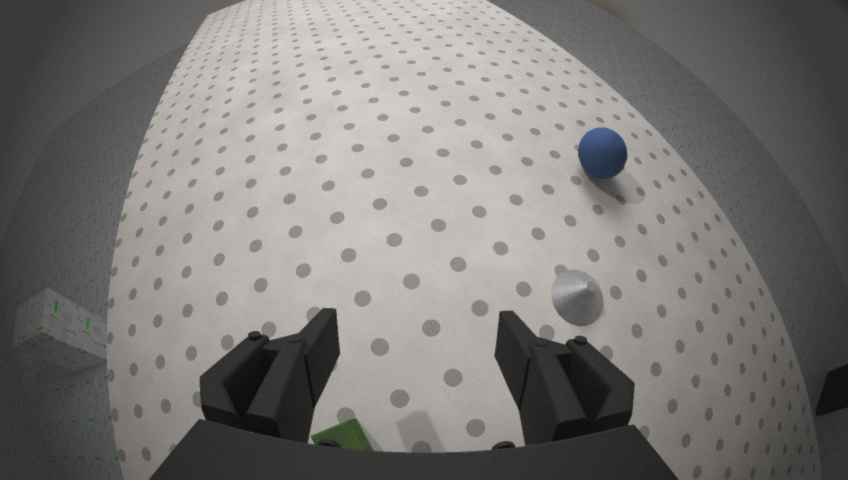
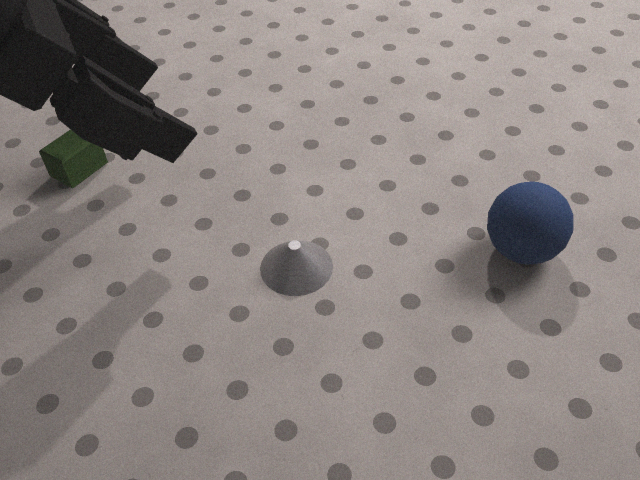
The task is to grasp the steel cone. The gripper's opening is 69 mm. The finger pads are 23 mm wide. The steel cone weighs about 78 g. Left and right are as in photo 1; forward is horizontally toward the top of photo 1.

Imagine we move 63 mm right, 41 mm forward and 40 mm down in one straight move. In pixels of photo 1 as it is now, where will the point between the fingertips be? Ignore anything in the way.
(521, 281)

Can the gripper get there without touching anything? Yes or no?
No
